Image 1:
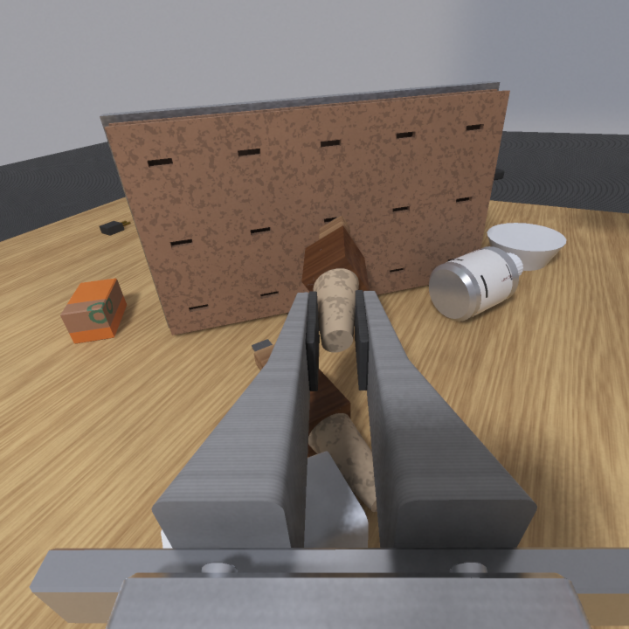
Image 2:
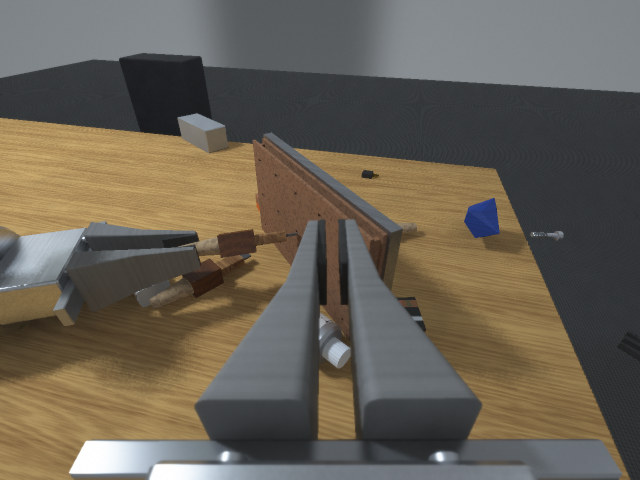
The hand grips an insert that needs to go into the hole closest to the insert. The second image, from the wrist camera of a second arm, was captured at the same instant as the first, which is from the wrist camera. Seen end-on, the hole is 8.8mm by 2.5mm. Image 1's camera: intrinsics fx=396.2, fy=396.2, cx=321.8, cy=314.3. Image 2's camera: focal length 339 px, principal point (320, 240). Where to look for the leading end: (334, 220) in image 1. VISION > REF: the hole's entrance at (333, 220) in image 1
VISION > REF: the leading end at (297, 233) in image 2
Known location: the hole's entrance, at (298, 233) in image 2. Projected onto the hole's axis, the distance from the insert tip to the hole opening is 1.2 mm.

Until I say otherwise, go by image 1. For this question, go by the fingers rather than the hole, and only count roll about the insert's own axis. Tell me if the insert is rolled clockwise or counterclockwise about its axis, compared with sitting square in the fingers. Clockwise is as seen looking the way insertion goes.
counterclockwise
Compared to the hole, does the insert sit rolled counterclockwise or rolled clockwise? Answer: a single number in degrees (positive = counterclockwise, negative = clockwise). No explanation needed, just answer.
+31
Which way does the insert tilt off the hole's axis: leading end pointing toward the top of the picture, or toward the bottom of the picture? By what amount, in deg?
3 deg up
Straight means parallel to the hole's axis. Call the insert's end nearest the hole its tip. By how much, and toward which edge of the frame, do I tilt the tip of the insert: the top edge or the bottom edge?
3° toward the bottom edge
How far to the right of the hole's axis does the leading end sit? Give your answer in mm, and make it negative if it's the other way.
0.0
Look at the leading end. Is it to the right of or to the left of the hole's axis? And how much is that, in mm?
0.0 mm
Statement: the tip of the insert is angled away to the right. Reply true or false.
true
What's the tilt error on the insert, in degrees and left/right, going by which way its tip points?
17° right
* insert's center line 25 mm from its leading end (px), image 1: (334, 245)
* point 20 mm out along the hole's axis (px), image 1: (348, 236)
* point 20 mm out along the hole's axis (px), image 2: (273, 241)
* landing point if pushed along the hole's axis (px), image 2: (298, 233)
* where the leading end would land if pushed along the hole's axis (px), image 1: (333, 219)
